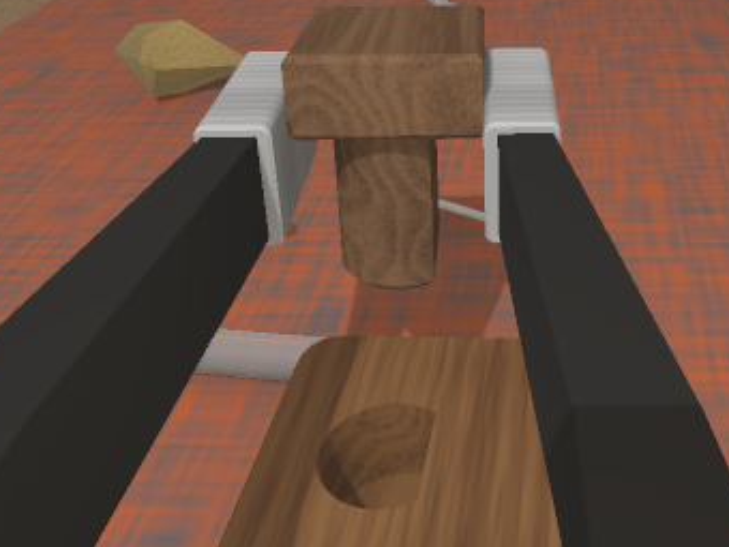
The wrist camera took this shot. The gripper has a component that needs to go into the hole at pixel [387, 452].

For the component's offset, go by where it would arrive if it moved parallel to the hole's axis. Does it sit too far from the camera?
Yes.

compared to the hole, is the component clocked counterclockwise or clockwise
counterclockwise

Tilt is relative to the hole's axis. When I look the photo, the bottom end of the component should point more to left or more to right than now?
right

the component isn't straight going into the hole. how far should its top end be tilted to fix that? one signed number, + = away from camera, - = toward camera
-3°

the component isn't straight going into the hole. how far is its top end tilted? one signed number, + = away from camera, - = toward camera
+3°

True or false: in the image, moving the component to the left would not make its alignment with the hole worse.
True

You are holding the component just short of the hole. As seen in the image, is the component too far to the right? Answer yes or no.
Yes

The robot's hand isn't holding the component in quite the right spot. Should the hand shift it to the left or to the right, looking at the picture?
It should shift it to the left.
